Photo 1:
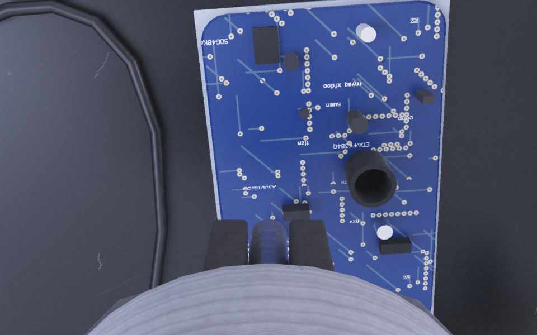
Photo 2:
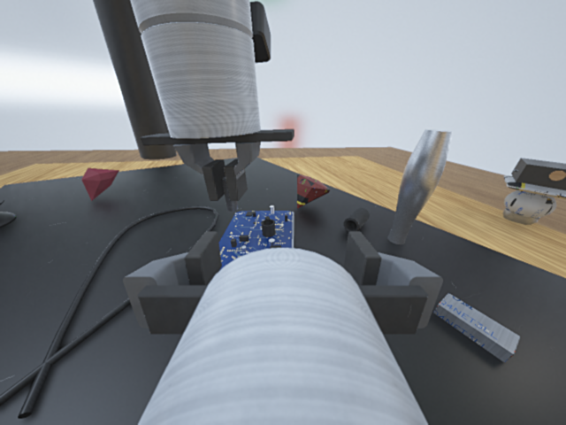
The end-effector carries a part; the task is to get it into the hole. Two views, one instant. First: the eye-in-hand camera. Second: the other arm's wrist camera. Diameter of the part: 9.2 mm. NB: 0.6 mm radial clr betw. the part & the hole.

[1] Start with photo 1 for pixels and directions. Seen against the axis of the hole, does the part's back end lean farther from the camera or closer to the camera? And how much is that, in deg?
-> 0°
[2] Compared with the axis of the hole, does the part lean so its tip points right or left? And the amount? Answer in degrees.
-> 0°
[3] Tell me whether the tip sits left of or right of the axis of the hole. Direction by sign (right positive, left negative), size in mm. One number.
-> -29.5
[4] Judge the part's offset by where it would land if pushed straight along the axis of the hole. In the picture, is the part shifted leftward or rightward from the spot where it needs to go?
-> It's shifted leftward.
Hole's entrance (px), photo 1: [373, 186]
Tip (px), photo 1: [268, 235]
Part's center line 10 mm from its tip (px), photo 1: [268, 255]
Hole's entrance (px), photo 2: [268, 222]
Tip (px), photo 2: [232, 209]
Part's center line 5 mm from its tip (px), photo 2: [231, 203]
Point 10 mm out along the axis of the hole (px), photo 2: [267, 212]
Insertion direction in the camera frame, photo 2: [0.05, 0.88, 0.47]
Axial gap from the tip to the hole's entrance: 16.6 mm
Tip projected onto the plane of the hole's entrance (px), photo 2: [235, 225]
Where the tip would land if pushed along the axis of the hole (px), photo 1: [268, 206]
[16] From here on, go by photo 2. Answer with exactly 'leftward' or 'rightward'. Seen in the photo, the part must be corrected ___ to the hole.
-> rightward
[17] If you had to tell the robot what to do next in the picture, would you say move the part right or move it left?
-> I'd say move it right.
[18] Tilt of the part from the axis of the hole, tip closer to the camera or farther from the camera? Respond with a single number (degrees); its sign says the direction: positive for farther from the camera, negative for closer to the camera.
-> 0
